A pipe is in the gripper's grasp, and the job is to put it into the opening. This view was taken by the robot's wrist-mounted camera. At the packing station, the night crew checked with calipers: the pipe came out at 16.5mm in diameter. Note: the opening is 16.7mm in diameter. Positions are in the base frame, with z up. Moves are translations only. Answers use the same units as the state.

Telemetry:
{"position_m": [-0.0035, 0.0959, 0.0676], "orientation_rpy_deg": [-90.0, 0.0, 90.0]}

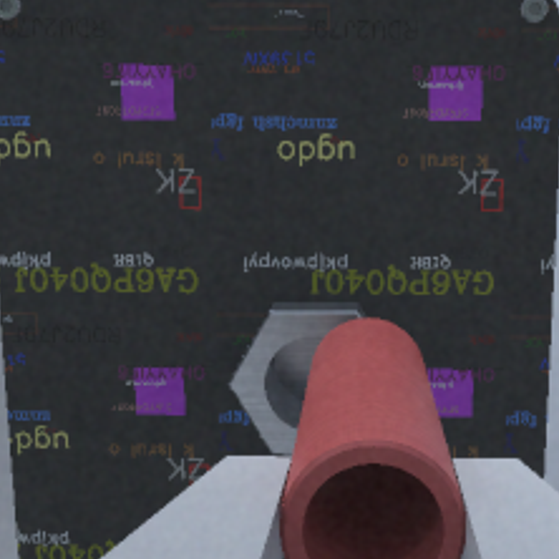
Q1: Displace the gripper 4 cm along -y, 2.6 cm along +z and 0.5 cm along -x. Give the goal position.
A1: [-0.0085, 0.0559, 0.0936]
